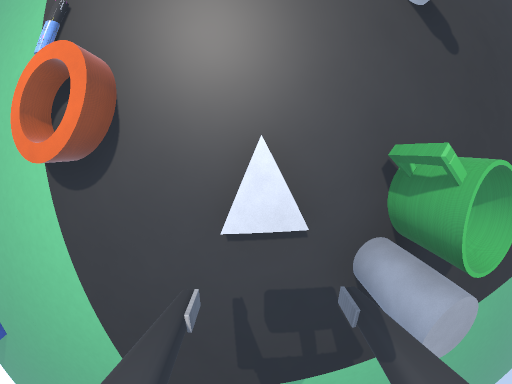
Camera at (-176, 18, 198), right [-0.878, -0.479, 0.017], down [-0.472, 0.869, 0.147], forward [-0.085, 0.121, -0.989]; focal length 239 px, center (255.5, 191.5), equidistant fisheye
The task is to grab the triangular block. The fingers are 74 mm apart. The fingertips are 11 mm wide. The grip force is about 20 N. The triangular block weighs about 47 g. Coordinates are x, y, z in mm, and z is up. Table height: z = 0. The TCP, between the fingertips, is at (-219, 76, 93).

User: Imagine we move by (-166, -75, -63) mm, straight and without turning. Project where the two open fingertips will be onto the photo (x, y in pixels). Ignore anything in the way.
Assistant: (418, 255) and (465, 246)

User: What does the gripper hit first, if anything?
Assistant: The solid steel cylinder

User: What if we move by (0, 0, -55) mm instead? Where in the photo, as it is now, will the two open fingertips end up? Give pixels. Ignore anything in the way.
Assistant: (214, 256) and (314, 255)

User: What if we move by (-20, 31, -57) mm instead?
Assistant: (221, 296) and (313, 295)
